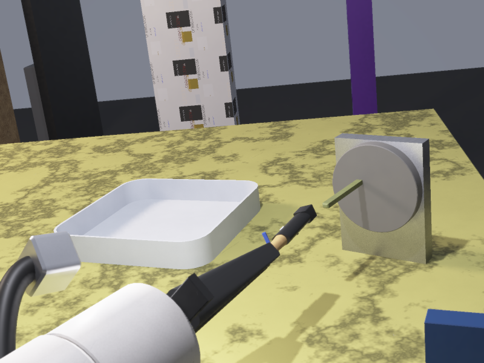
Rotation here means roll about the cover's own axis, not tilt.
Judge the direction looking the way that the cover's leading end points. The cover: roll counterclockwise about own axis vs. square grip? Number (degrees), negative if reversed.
-27
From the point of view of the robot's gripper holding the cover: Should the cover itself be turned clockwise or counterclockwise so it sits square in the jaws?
Counterclockwise
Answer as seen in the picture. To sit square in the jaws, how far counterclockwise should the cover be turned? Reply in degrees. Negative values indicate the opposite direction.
27
